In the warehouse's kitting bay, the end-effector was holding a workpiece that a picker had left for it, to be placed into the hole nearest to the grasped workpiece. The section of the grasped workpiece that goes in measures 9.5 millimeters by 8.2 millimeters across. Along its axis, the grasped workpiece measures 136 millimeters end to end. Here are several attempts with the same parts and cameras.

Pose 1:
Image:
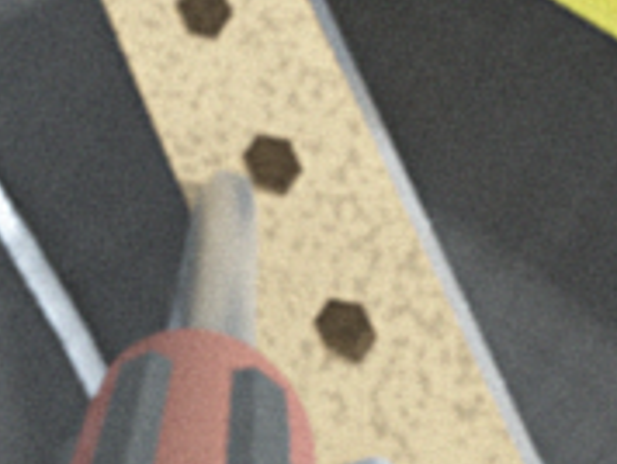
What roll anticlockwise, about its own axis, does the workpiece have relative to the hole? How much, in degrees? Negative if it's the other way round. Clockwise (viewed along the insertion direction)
-6
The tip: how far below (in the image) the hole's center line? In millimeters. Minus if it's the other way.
4.7
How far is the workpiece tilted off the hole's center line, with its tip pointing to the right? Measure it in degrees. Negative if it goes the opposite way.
-2
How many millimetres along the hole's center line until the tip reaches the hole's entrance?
Hard to tell from nearly end-on: roughly 0 to 9 mm. A look from the side would help.

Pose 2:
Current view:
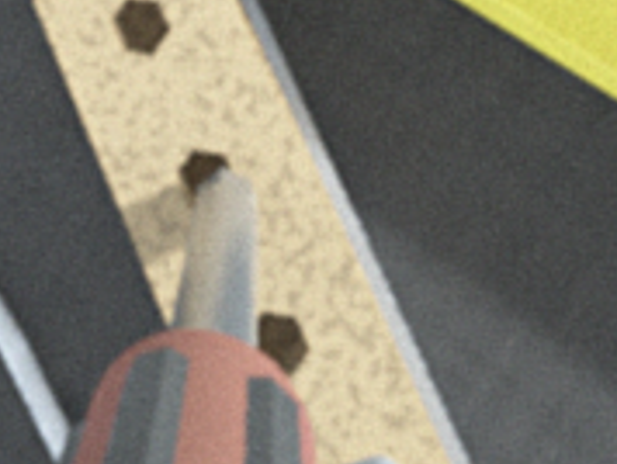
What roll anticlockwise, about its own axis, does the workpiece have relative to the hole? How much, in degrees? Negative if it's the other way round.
-14
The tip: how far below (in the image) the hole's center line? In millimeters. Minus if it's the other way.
2.1
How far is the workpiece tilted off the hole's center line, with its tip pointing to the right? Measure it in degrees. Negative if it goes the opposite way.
1
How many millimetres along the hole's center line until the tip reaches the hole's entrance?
Hard to tell from nearly end-on: roughly 0 to 9 mm. A look from the side would help.

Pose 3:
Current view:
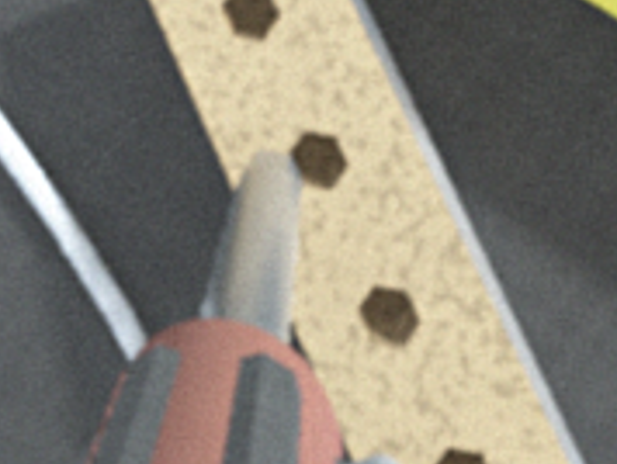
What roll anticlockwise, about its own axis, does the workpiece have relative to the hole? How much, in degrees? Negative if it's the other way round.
0
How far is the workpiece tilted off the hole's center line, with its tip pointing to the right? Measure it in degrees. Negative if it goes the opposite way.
3
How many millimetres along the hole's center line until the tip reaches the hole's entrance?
Hard to tell from nearly end-on: roughly 0 to 19 mm. A look from the side would help.
